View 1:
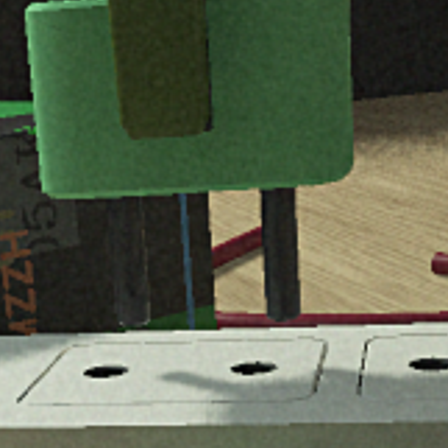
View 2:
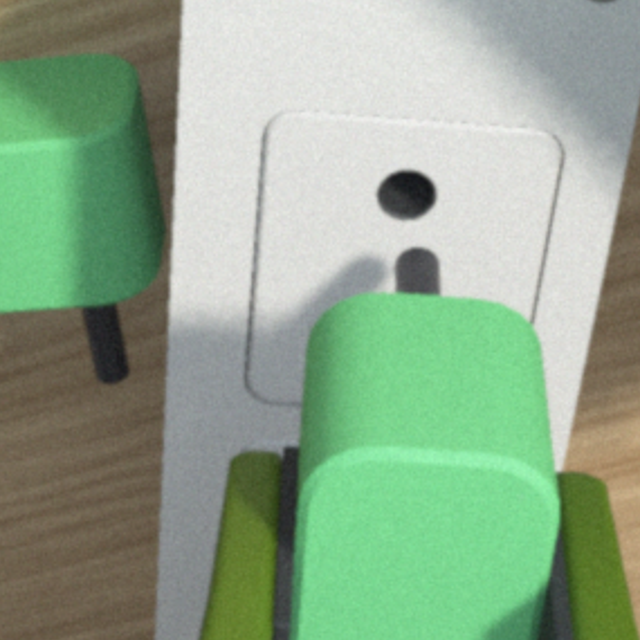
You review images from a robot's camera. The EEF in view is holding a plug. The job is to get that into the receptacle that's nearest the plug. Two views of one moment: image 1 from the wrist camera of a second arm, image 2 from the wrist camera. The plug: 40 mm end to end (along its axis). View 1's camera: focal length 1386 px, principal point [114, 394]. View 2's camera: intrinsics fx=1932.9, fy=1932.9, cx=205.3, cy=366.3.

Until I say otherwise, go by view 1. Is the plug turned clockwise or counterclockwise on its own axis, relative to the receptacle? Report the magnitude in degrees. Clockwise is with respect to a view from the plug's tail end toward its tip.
Counterclockwise, 1.0°

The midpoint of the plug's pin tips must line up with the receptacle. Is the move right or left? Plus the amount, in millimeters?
Left, 4 mm

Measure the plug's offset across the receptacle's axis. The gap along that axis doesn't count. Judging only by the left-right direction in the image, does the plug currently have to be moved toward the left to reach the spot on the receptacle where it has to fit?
Yes

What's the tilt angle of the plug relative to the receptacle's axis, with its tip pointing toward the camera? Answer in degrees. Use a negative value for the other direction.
0.0

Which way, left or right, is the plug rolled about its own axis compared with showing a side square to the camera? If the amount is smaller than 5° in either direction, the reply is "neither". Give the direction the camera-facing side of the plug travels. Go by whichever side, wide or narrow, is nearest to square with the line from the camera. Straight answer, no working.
Left

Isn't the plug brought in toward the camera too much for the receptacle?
No
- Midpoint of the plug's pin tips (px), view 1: [208, 320]
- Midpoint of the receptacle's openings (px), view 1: [179, 369]
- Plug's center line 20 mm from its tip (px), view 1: [197, 160]
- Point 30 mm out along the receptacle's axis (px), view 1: [161, 129]
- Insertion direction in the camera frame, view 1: [0.08, 0.96, 0.28]
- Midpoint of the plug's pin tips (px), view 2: [408, 341]
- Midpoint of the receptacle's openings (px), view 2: [396, 274]
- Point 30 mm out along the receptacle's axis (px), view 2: [399, 468]
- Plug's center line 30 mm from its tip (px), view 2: [412, 546]
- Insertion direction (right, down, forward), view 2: [0.07, -0.61, 0.79]
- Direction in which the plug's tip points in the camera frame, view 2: [0.07, -0.61, 0.79]
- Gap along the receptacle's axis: 6 mm
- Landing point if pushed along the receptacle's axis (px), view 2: [407, 307]
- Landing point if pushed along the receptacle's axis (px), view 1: [211, 365]
